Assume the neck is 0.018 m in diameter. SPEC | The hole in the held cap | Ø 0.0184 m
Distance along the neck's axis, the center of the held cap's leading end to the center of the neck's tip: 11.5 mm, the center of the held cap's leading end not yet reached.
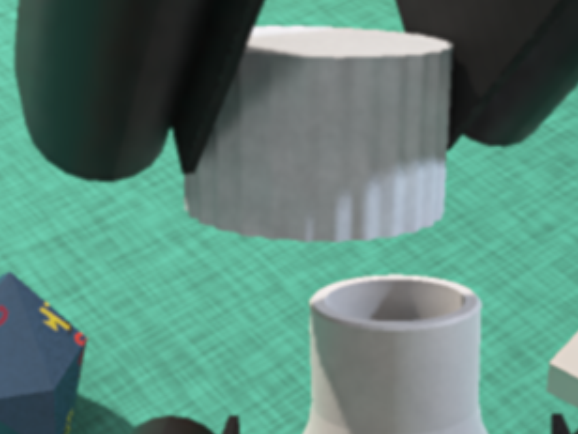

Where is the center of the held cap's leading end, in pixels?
(315,207)
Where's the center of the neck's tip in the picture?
(395,298)
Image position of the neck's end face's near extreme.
(398,326)
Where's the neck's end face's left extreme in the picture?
(309,299)
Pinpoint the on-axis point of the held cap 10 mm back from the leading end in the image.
(316,100)
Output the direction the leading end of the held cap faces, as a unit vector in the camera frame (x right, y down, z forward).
[-0.03, 0.93, 0.36]
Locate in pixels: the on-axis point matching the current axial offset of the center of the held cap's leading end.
(394,189)
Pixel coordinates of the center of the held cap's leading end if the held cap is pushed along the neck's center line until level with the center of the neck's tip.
(318,322)
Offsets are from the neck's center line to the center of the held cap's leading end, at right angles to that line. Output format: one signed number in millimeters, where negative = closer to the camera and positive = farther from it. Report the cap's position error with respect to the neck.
-7
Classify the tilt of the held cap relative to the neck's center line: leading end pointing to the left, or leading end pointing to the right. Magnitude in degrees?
2 deg left
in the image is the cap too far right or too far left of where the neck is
too far left
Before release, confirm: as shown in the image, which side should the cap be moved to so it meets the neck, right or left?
Right
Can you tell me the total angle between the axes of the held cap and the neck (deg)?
2
